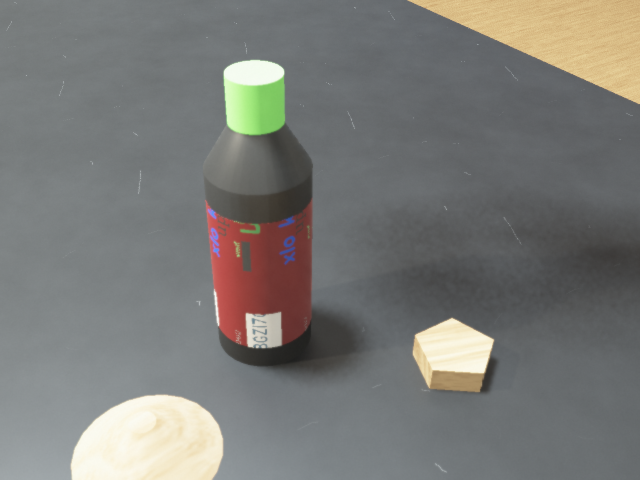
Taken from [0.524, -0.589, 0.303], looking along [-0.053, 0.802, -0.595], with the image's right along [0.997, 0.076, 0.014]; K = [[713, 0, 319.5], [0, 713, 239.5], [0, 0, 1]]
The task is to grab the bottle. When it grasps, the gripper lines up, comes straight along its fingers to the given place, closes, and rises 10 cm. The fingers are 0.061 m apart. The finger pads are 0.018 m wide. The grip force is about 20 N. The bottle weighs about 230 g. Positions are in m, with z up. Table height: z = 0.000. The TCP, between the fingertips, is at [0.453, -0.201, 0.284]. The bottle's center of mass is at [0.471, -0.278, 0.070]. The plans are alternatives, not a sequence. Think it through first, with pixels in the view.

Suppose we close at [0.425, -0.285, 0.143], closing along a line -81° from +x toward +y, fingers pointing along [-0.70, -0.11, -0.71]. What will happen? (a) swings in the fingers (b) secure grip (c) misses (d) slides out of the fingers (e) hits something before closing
Open fingertips: [165, 94] and [151, 153]
Their height above the table: 0.143 m
Way in: clear.
The fingers overlap it by 0.044 m from their tips.
They meet a corner or a slope.
That's too steep for friction to hold.
Answer: d

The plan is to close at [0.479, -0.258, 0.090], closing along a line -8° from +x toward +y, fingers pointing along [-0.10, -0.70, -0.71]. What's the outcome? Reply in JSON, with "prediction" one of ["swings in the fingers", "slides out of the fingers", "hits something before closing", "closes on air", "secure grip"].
Open fingertips: [226, 182] and [333, 196]
Their height above the table: 0.090 m
Way in: clear.
The fingers overlap it by 0.017 m from their tips.
They meet a corner or a slope.
That's too steep for friction to hold.
Answer: {"prediction": "slides out of the fingers"}

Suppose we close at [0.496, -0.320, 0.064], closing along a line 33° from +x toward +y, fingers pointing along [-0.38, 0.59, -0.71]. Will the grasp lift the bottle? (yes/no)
Open fingertips: [242, 320] and [350, 283]
Their height above the table: 0.064 m
Way in: clear.
Between the pads: nothing. They close 0.020 m to the side of it.
Answer: no

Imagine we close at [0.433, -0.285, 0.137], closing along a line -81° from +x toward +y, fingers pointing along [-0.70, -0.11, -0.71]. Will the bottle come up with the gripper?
Open fingertips: [181, 105] and [170, 165]
Their height above the table: 0.137 m
Way in: clear.
The fingers overlap it by 0.052 m from their tips.
Width at the pads: 0.020 m
Once gripped, the pads press on it about 5° from head-on.
Weight: about 230 g
Center of mass: [261, 239]
The pads can hold that.
Answer: Yes

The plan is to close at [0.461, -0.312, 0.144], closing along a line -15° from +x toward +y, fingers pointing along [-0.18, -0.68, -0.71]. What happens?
Open fingertips: [163, 138] and [287, 162]
Their height above the table: 0.144 m
Way in: clear.
The fingers overlap it by 0.041 m from their tips.
Width at the pads: 0.021 m
Once gripped, the pads press on it about 5° from head-on.
Weight: about 230 g
Center of mass: [261, 239]
The pads can hold that.
Answer: It's held firmly, and lifts cleanly.
